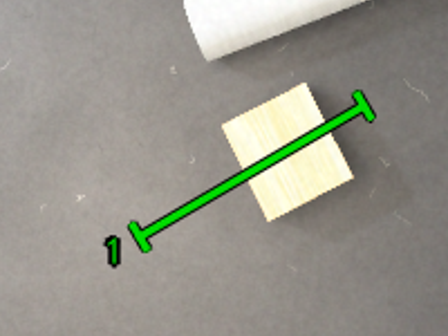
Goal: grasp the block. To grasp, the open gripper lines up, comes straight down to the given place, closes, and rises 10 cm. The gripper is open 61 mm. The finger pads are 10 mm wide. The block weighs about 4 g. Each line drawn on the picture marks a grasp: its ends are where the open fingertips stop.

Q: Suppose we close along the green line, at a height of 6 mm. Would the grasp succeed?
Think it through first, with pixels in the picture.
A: Open fingertips: (139, 236) and (363, 106)
Way in: clear.
The fingers overlap it by 6 mm from their tips.
Width at the pads: 21 mm
Once gripped, the pads press on it head-on.
Weight: about 4 g
Center of mass: (288, 151), 0 mm horizontally from the middle of where it's gripped
The pads can hold that.
Answer: Yes
